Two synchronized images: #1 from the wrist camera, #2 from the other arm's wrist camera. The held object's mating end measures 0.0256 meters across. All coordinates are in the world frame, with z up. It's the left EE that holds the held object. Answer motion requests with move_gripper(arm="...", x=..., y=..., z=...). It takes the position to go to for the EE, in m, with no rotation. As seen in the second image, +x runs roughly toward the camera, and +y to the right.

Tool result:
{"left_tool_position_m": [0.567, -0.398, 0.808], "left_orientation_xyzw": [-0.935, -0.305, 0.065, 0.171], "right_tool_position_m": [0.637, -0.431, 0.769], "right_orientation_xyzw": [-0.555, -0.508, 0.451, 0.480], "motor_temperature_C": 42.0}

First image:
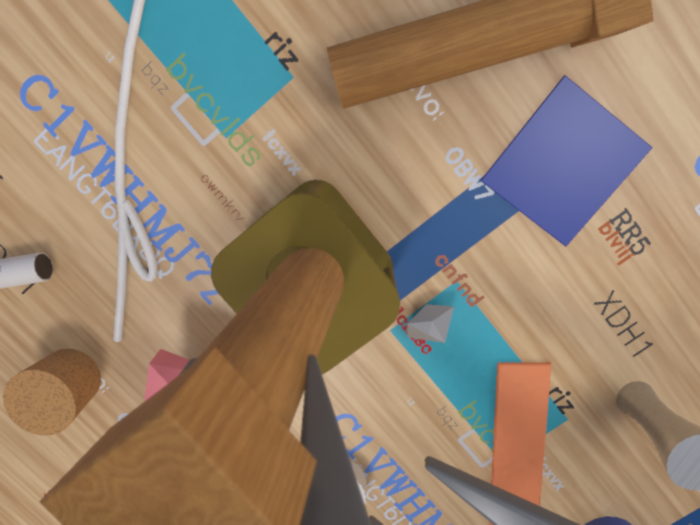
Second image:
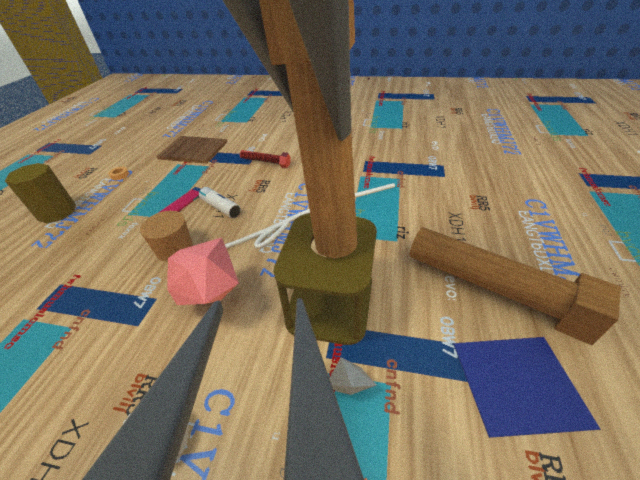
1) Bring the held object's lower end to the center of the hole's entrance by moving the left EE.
move_gripper(arm="left", x=0.563, y=-0.401, z=0.806)
